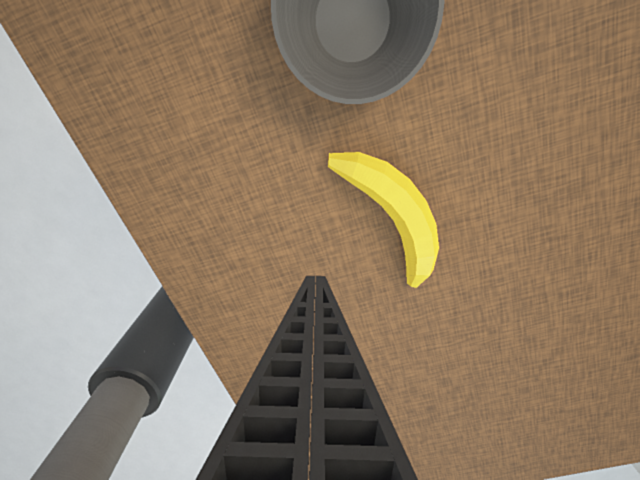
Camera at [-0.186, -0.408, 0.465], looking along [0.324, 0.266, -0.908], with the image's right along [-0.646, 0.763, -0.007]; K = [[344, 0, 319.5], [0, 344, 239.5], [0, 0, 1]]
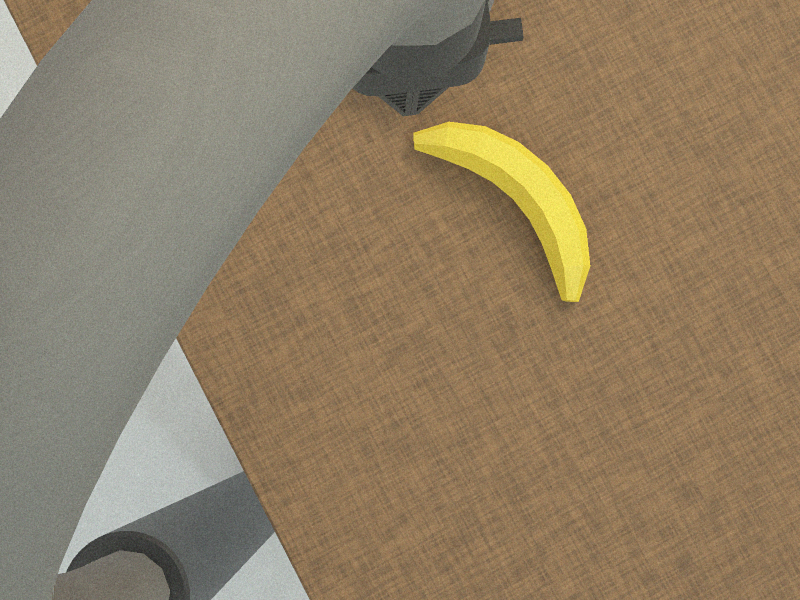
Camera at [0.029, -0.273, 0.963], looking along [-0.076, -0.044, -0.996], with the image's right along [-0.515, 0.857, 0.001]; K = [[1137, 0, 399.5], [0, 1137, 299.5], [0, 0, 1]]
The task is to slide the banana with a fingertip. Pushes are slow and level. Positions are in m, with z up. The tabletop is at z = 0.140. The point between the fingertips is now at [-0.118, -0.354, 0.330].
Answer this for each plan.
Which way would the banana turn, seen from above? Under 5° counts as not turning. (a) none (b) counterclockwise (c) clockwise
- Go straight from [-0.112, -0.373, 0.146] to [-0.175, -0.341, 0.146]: c
